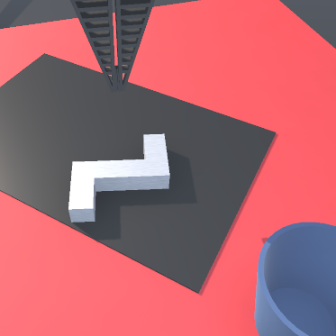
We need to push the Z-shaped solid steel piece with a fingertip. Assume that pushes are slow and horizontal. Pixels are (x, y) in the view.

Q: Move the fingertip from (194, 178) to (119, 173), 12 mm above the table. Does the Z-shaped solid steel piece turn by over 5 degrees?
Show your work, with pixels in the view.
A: In the view, it goes mostly left.
The center of mass is at (120, 175).
The push's line passes through the center of mass.
Pushing left, through the center of mass, slides it with almost no turn.
Answer: No
